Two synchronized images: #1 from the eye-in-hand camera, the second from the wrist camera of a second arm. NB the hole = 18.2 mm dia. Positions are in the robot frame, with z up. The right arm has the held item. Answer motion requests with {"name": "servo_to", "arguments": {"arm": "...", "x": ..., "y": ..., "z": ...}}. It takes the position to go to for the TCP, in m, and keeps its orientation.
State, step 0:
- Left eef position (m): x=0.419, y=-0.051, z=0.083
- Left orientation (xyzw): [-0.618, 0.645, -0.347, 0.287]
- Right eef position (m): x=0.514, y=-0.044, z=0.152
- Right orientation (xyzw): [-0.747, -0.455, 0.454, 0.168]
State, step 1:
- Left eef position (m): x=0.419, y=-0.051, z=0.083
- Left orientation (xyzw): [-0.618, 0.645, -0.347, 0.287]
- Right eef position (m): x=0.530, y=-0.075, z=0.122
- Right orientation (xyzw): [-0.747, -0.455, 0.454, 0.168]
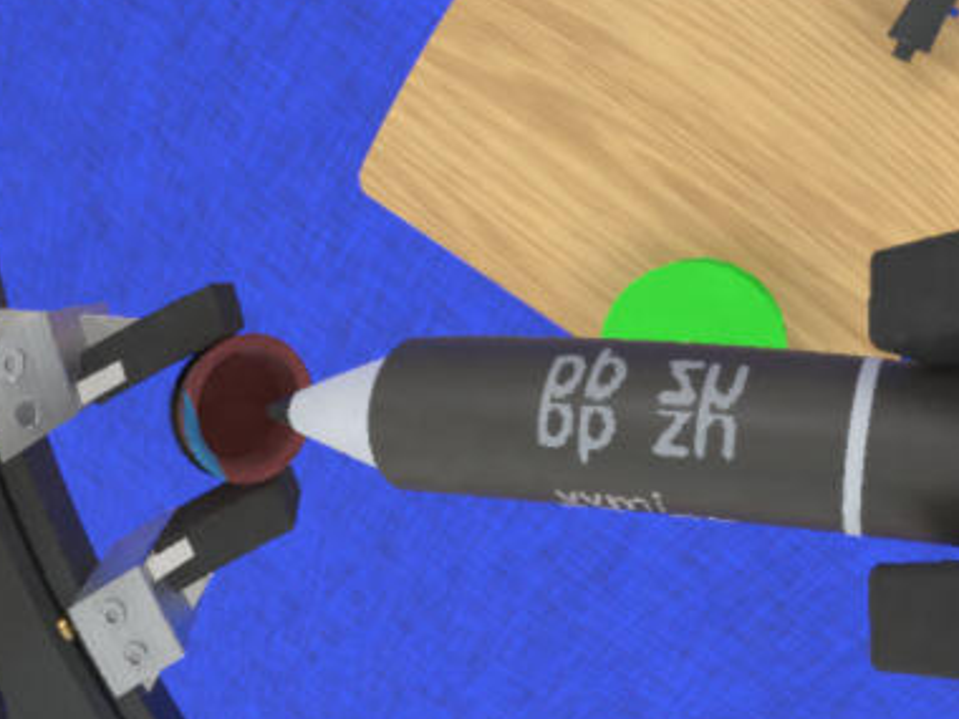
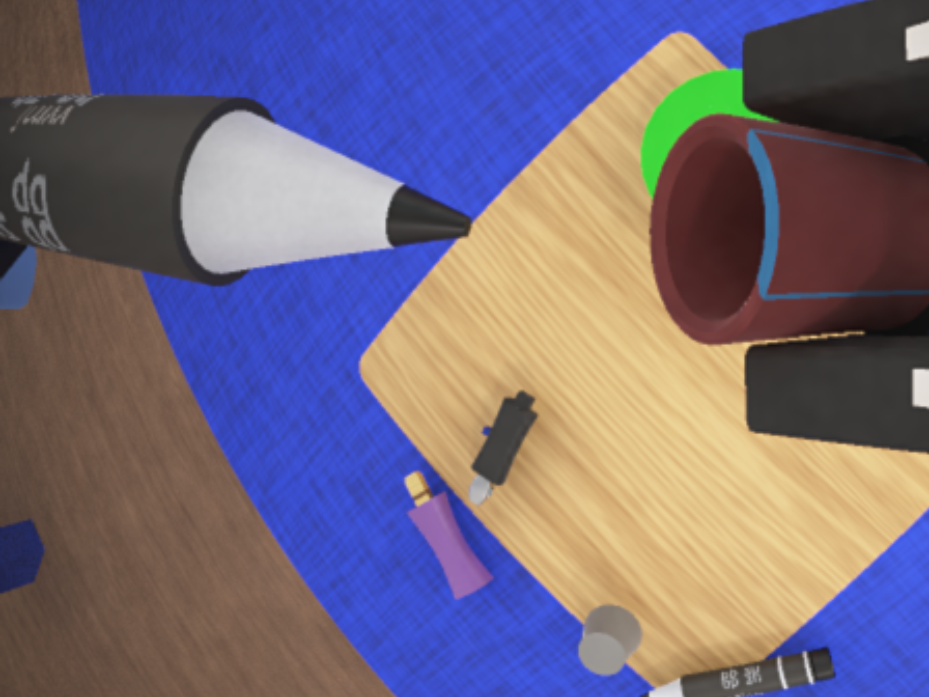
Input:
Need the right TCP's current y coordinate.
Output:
-0.075 m

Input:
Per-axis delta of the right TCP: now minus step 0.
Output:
x=0.016, y=-0.031, z=-0.030

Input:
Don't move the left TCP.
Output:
{"name": "servo_to", "arguments": {"arm": "left", "x": 0.419, "y": -0.051, "z": 0.083}}
